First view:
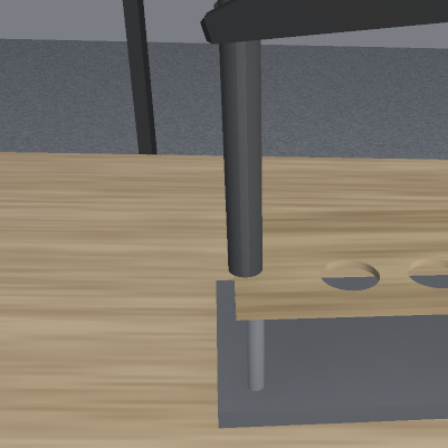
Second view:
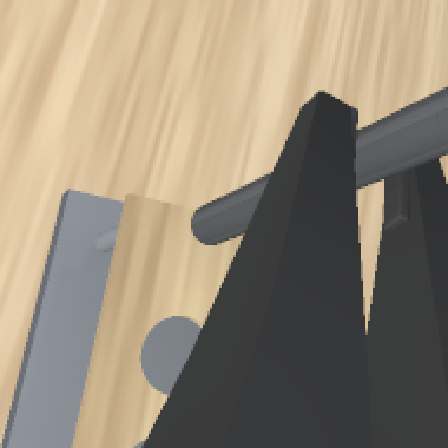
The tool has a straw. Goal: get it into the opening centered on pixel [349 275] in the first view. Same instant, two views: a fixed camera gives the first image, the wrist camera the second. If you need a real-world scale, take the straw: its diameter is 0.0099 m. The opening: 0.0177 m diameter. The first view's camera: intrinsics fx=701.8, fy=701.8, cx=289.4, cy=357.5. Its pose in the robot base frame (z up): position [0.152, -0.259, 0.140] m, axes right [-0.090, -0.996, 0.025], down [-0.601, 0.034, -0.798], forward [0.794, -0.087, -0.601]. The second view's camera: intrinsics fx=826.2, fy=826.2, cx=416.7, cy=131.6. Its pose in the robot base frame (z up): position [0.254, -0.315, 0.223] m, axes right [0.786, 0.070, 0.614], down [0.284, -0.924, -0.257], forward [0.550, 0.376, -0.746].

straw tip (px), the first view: (245, 268)
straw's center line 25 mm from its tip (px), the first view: (243, 187)
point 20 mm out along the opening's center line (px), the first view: (355, 212)
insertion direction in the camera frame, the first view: [-0.03, 0.80, 0.60]
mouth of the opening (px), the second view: (179, 355)
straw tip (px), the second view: (210, 225)
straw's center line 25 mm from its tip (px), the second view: (258, 203)
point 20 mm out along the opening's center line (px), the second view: (217, 350)
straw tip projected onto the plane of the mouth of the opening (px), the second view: (206, 226)
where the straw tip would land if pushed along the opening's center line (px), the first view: (245, 275)

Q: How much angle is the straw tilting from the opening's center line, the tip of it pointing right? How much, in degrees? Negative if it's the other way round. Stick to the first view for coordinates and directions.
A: 0.5

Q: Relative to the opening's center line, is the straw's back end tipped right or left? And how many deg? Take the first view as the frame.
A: 0.5 degrees left

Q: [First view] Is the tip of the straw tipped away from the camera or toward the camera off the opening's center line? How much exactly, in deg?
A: 0.6 degrees away

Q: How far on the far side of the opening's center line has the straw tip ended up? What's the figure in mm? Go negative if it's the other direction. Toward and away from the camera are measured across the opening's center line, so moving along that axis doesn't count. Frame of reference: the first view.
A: -2.3

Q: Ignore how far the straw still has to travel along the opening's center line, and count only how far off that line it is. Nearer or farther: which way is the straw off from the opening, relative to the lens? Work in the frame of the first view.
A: Nearer
